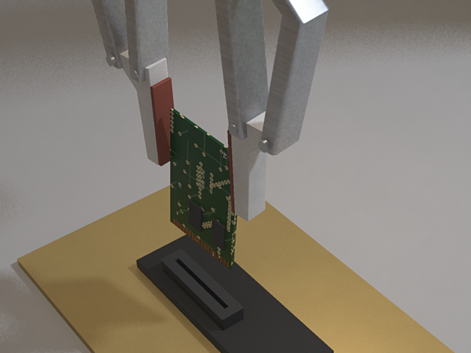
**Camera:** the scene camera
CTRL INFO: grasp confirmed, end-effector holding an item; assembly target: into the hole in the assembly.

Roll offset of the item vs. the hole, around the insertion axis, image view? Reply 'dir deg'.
ccw 8
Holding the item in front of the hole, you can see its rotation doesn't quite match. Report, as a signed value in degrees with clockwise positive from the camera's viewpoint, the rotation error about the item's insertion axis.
-8 degrees
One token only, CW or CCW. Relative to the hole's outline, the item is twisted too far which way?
CCW
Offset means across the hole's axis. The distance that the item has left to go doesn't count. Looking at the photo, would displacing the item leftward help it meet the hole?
Yes
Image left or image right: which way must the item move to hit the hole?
Image left
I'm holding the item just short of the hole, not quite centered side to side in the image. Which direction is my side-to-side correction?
Leftward.
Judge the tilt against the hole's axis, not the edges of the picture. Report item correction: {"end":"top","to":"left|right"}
{"end":"top","to":"left"}
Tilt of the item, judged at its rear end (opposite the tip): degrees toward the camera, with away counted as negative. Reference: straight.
6°
